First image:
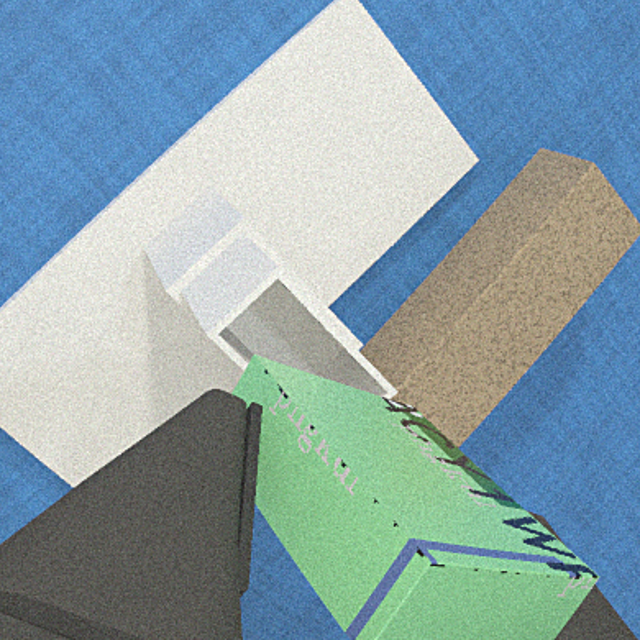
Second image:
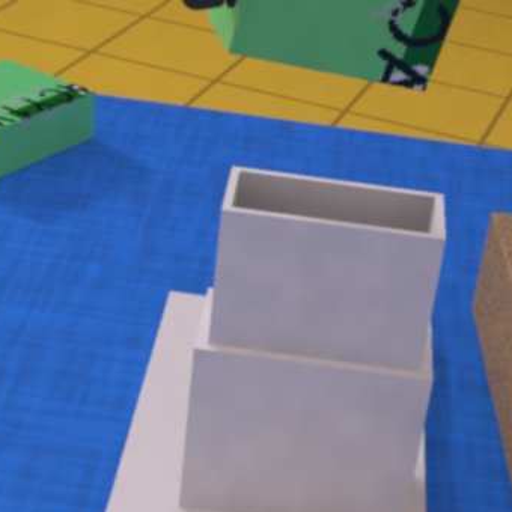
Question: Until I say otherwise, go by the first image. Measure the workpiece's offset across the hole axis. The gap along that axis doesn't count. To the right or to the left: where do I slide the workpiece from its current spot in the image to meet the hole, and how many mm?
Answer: To the right, 6.4 mm
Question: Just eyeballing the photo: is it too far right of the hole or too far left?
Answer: It's too far left.
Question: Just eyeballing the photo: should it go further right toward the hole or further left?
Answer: It should go further right.
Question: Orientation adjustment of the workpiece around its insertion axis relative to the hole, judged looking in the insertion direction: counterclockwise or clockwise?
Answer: clockwise
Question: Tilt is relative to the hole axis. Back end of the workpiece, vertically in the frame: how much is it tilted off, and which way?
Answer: 8.3°, down
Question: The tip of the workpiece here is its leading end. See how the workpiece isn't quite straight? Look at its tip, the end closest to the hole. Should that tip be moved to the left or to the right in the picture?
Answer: Right
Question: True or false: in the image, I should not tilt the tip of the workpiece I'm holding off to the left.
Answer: True
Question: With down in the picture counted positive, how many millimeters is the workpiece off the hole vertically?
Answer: -2.4 mm
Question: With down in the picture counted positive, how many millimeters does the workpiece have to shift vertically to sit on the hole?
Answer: 2.4 mm
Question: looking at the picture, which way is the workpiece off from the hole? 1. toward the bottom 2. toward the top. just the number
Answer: 2
